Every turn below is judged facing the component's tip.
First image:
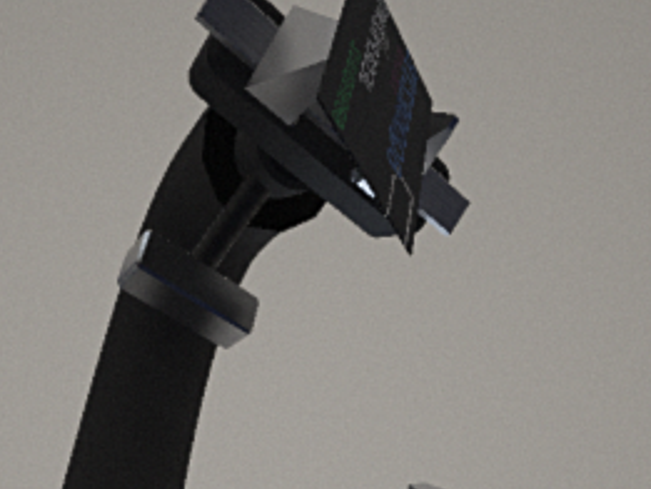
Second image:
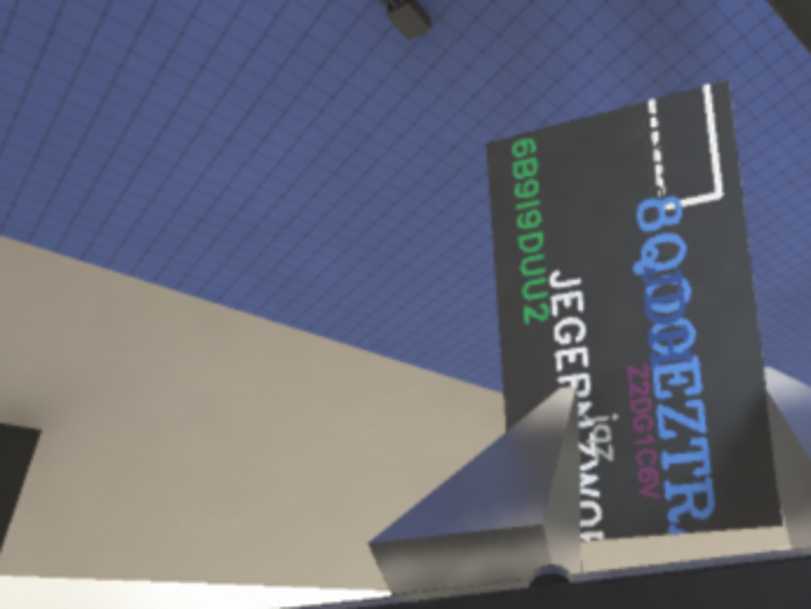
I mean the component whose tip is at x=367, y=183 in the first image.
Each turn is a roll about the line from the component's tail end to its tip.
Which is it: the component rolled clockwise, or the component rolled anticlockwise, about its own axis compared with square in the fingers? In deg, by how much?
18 degrees clockwise
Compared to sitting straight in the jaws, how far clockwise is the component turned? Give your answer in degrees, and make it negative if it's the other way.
18
